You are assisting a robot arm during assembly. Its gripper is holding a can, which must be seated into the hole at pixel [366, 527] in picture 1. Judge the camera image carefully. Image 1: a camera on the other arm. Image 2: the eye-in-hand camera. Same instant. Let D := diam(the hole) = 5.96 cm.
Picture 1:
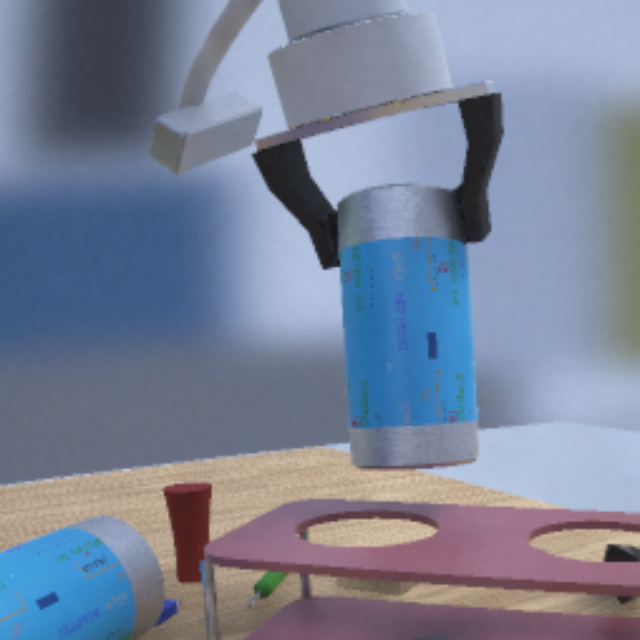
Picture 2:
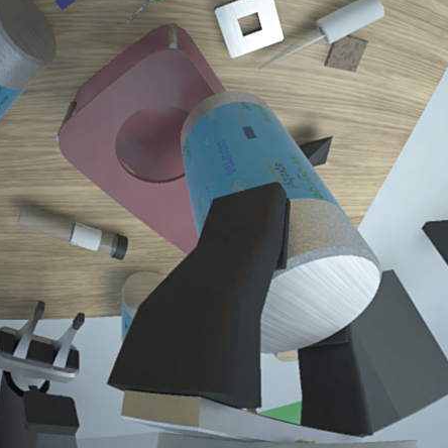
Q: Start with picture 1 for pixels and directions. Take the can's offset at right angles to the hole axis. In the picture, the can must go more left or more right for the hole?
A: More left
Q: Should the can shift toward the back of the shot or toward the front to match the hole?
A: Toward the front
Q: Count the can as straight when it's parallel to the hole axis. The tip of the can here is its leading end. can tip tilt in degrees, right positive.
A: 2.2
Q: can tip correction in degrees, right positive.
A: -2.2
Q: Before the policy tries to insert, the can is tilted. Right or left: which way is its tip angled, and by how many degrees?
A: Right, 2.2 degrees
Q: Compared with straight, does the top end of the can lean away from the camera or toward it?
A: away
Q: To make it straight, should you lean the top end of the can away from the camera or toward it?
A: toward
